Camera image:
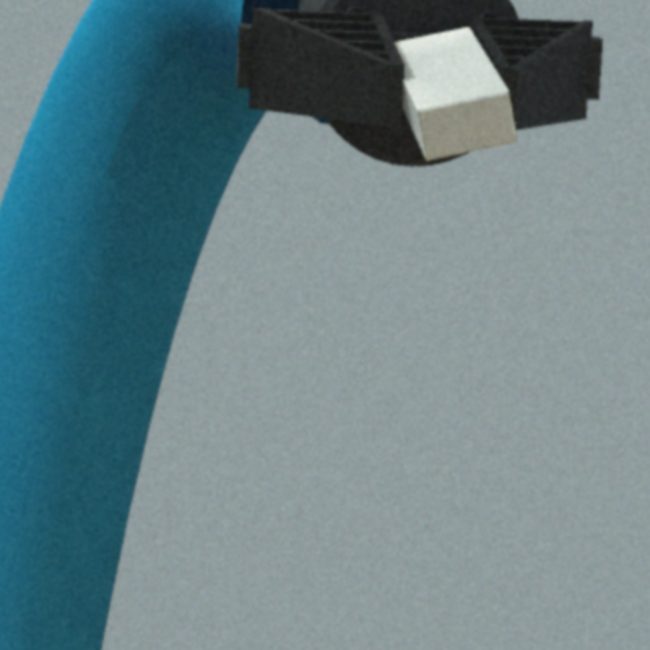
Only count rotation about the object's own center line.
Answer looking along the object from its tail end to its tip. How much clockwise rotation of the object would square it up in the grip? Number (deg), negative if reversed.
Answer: -14
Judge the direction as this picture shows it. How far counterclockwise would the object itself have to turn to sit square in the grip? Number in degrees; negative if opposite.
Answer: -14
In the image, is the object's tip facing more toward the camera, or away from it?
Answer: toward
